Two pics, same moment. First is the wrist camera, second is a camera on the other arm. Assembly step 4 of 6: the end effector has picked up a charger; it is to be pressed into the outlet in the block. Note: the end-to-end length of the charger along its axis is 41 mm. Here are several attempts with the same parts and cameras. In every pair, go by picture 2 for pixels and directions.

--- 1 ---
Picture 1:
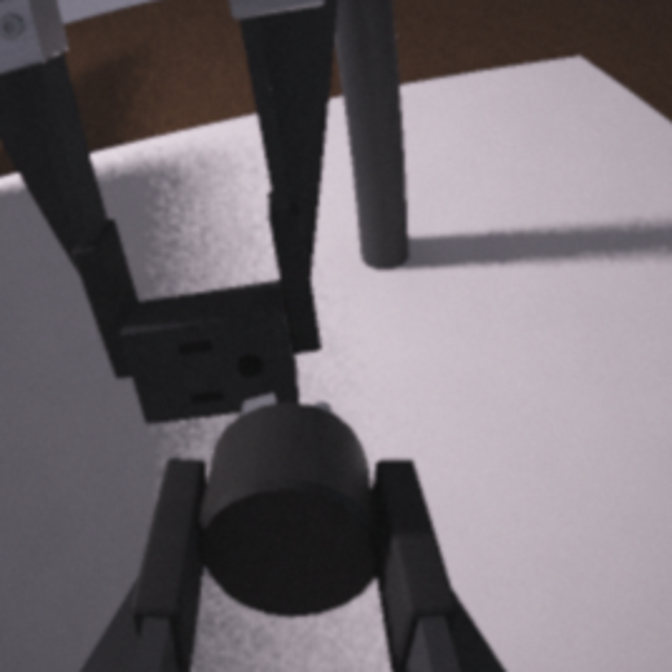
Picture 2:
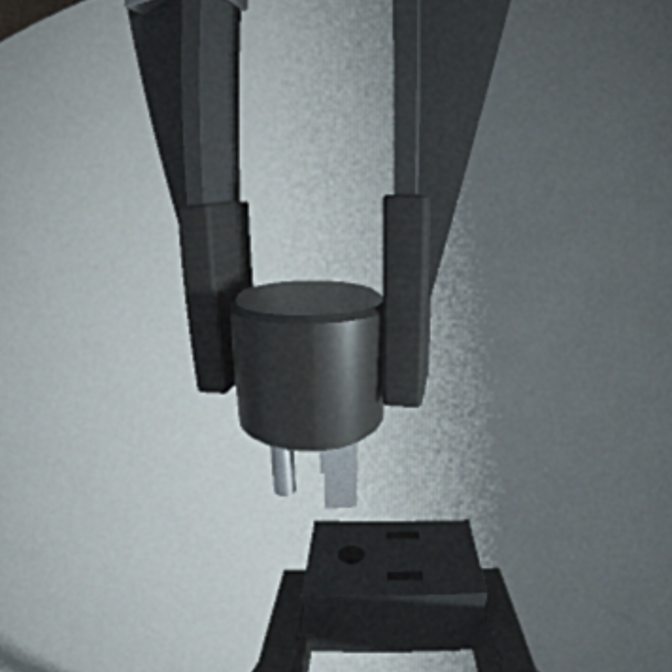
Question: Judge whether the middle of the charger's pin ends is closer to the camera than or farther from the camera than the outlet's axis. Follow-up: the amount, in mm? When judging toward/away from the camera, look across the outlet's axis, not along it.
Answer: 8.6 mm farther
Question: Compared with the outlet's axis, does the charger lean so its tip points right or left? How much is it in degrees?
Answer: 2.2° left
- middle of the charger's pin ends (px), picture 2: (312, 490)

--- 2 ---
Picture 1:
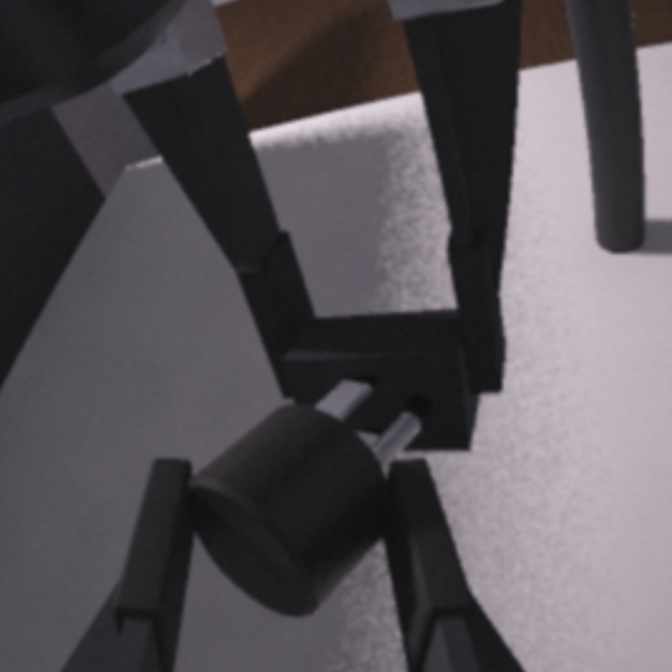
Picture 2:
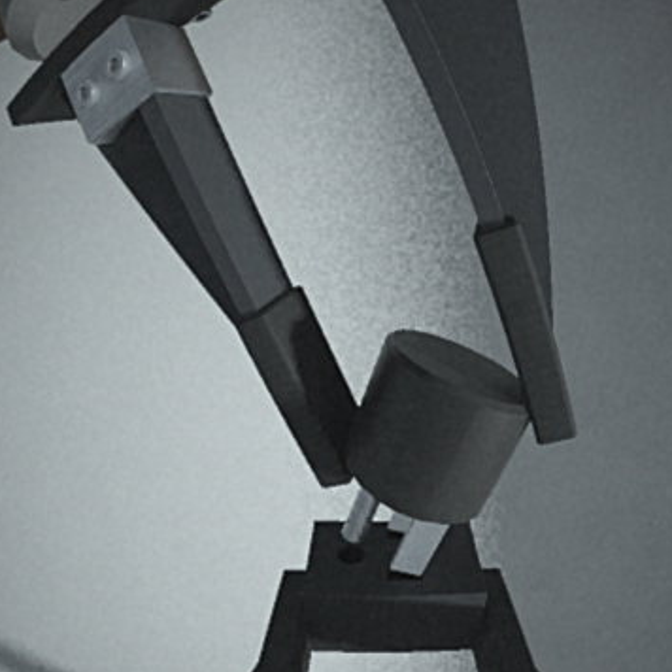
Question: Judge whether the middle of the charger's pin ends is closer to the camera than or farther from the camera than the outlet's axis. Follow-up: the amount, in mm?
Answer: 0.4 mm closer
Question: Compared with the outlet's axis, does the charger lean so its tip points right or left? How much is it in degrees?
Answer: 20.0° left
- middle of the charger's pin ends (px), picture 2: (379, 543)

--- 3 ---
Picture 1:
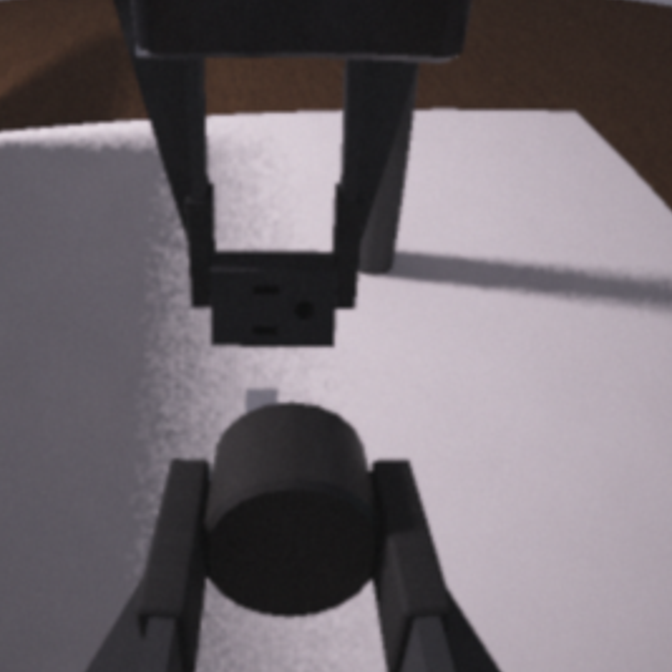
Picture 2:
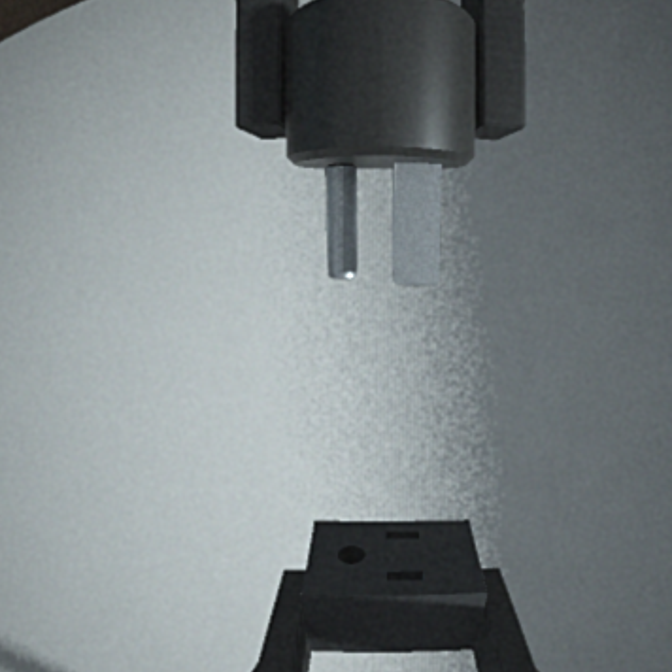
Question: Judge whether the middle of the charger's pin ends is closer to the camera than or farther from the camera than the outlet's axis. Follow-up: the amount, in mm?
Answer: 0.0 mm
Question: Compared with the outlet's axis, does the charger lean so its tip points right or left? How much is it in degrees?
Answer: 0.0°
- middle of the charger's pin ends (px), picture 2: (380, 278)

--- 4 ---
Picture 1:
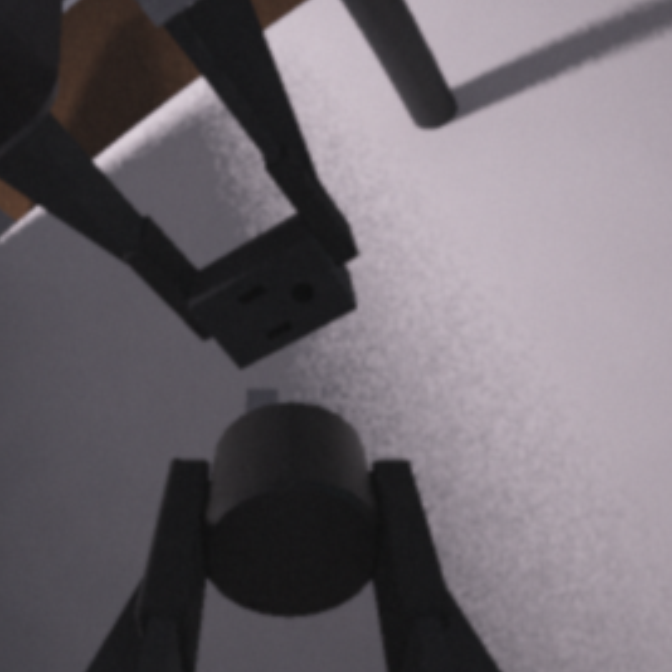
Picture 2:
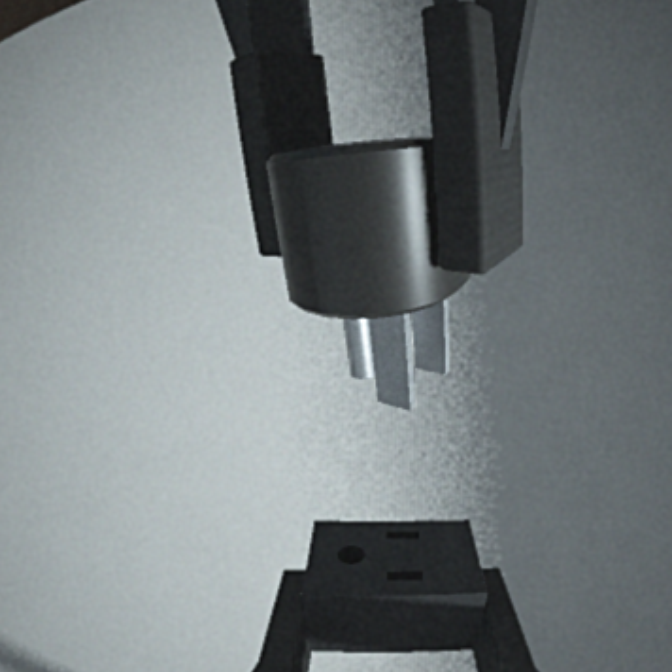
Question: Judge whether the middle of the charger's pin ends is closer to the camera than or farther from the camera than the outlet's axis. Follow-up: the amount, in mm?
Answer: 4.3 mm farther
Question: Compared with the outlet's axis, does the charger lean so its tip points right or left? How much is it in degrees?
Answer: 5.1° right
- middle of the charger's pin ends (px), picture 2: (390, 381)

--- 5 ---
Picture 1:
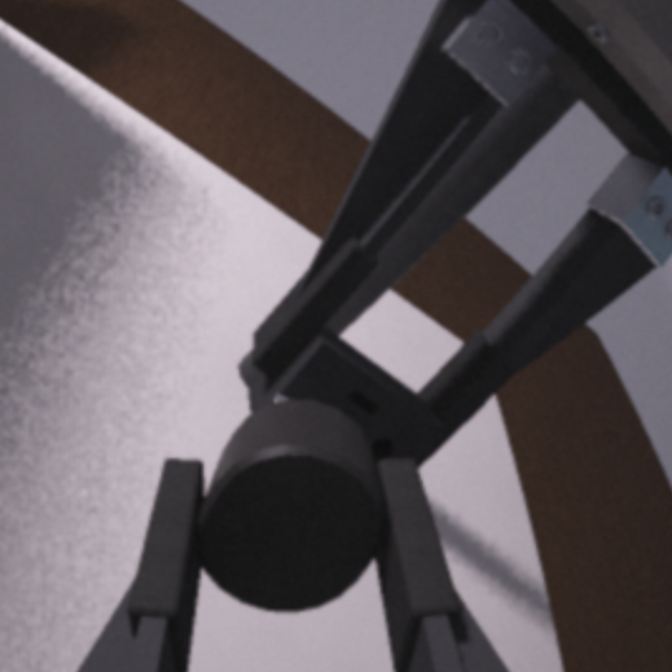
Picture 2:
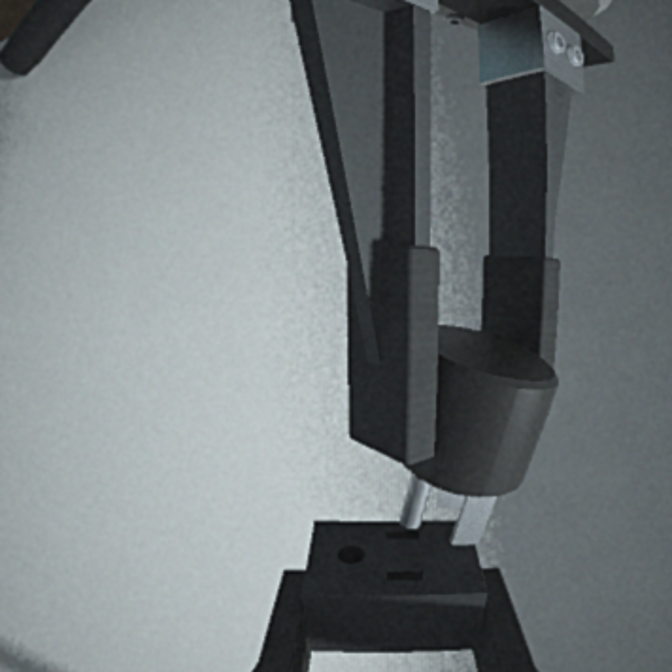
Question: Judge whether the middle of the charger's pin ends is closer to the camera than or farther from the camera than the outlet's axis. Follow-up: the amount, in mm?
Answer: 9.0 mm farther
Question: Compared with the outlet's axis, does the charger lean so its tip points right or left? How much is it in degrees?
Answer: 10.4° left
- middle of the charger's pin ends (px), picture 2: (434, 524)

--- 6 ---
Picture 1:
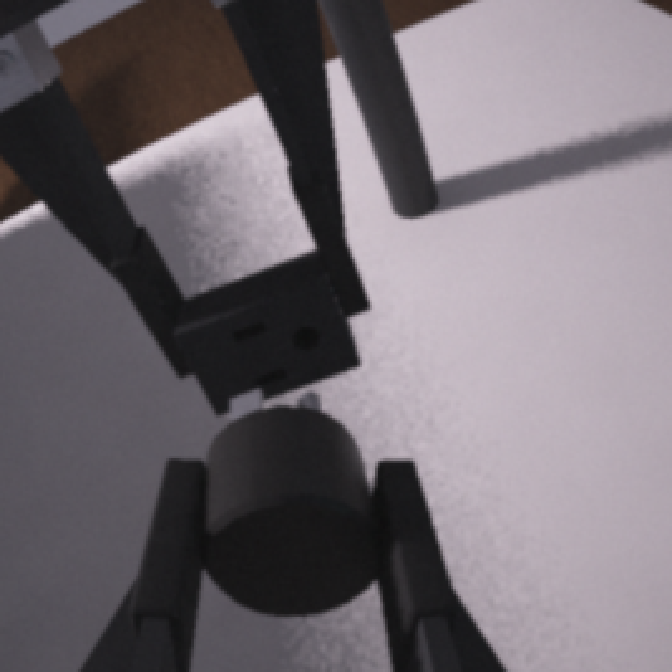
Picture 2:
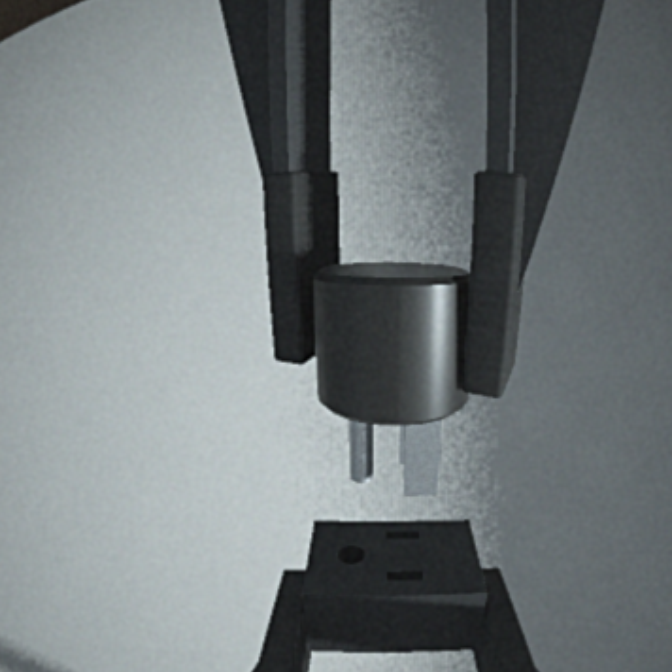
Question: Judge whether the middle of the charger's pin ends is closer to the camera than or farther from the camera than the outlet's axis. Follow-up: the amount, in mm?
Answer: 5.4 mm farther
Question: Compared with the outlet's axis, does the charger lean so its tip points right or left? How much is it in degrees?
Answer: 0.0°
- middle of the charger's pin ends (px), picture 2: (391, 478)
